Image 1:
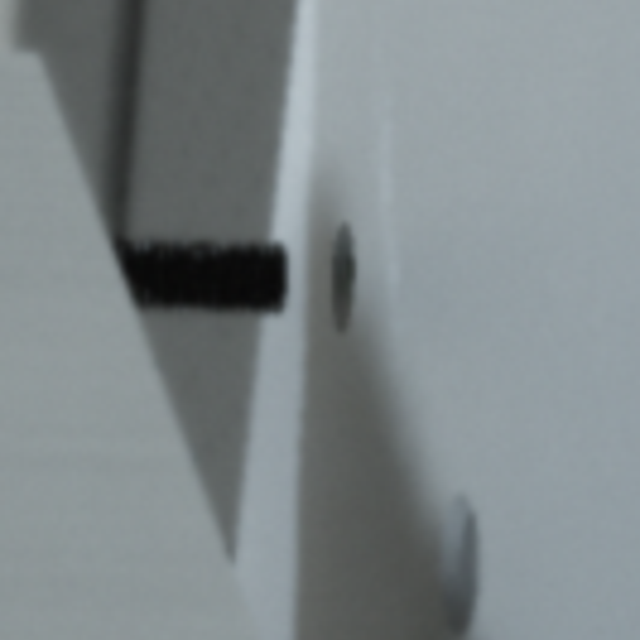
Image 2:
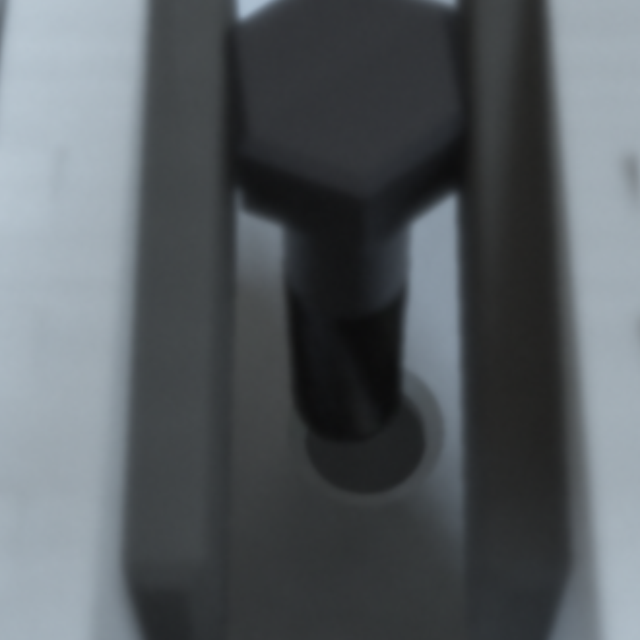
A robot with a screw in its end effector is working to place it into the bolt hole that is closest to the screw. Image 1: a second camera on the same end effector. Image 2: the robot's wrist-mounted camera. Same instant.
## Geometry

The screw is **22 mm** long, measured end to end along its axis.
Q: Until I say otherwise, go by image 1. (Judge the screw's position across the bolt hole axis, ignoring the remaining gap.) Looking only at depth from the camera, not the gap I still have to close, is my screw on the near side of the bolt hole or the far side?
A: It's on the far side.
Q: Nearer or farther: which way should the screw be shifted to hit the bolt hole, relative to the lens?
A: Nearer
